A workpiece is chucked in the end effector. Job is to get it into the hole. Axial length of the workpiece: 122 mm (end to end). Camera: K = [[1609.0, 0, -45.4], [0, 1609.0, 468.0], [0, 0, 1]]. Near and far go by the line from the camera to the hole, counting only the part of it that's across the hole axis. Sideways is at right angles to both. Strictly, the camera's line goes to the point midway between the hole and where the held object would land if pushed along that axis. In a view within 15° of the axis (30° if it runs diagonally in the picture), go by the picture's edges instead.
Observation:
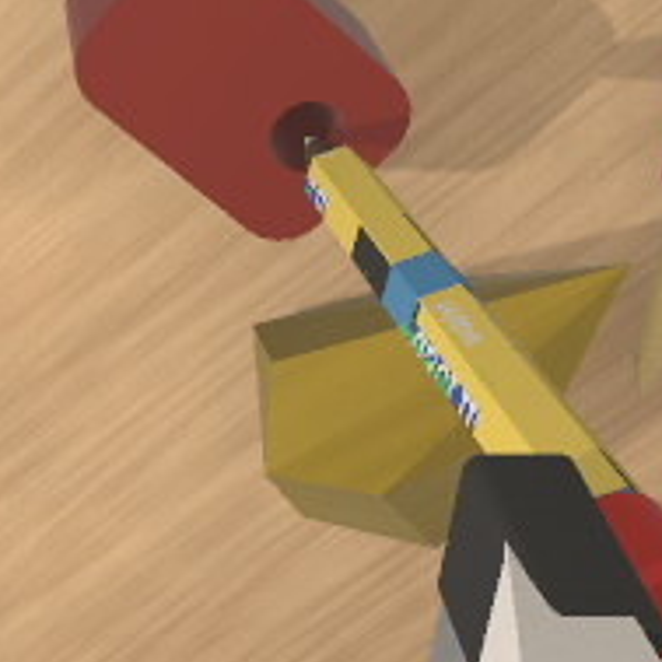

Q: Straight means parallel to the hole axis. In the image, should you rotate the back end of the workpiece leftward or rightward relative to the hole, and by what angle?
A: Leftward, 4°

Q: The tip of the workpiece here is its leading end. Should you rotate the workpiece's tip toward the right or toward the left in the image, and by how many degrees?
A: Toward the right, 4°

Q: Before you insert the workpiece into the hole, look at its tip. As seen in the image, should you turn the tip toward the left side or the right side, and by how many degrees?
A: The right side, 4 degrees

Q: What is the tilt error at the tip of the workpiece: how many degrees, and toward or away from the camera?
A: 3° away from the camera

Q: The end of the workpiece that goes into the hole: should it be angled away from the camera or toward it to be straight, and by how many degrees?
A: Toward the camera, 3°

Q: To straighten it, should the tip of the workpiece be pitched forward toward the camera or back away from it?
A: The tip should be pitched forward toward the camera.
